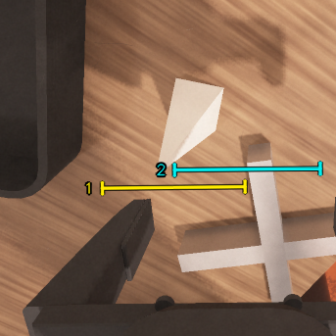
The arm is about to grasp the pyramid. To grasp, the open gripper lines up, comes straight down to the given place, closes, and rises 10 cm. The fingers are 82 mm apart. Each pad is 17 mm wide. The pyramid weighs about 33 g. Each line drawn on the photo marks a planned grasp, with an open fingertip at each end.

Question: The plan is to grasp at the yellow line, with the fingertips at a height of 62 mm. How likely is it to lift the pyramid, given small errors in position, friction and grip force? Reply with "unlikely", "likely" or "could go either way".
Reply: unlikely
